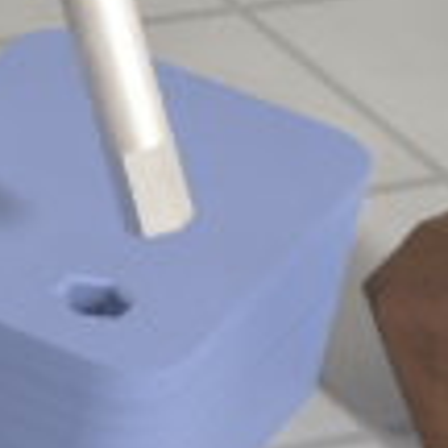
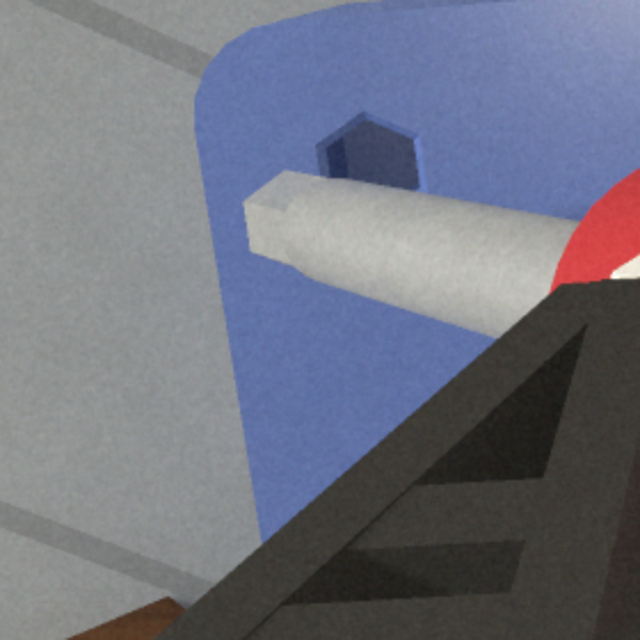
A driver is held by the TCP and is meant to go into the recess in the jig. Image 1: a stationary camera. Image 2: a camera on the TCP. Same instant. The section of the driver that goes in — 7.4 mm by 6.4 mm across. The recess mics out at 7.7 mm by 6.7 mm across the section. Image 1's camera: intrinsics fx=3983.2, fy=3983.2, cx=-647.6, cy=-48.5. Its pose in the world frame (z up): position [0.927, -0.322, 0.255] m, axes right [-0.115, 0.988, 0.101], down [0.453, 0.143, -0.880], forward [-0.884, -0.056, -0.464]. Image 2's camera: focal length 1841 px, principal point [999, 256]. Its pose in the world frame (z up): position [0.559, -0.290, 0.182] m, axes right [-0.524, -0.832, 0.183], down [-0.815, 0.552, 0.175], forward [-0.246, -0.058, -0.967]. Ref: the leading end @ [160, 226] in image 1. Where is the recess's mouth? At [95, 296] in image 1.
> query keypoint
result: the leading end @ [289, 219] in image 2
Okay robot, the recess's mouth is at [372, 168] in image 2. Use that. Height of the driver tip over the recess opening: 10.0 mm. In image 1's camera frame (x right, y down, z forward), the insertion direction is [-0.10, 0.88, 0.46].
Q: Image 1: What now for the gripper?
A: Tilt the driver's rear end 27° right and 9° to the near side, pivoting on its leading end. Shift the driver 5.1 mm left. Then guide it straight in.
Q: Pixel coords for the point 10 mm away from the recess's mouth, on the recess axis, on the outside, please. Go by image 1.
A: [112, 217]
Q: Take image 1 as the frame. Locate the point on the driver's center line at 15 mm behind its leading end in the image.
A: [123, 96]
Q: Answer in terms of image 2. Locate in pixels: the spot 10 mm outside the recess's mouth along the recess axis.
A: [352, 186]
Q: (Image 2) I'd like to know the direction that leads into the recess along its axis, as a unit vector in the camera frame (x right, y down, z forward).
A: [-0.18, -0.17, 0.97]
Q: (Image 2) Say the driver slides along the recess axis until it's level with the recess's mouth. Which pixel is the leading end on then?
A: [313, 199]
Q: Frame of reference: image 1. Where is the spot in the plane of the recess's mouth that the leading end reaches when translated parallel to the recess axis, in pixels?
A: [142, 305]
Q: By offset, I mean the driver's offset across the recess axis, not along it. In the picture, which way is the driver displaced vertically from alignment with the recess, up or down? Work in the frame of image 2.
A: Down
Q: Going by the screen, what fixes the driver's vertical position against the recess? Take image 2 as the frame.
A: Bring it higher
